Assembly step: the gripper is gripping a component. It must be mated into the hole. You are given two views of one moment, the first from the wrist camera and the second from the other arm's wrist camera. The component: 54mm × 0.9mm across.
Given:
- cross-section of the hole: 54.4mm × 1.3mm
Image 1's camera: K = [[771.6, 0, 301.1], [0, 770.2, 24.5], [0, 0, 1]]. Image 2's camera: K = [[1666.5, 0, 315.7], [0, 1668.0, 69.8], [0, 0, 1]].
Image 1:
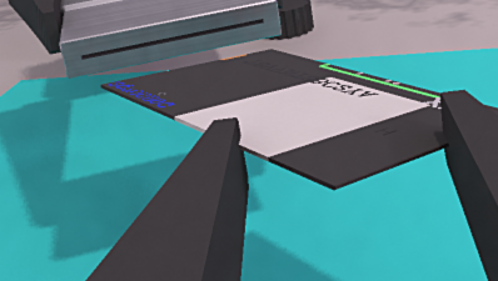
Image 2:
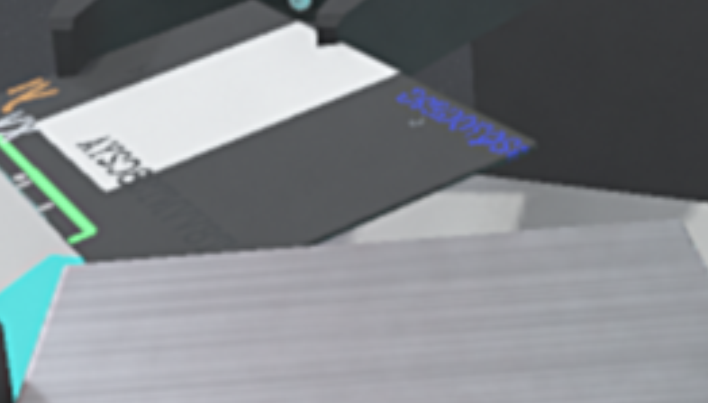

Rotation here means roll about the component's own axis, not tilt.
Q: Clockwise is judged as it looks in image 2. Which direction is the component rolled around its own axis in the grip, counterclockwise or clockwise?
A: Counterclockwise

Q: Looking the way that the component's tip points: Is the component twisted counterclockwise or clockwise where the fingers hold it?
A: Clockwise
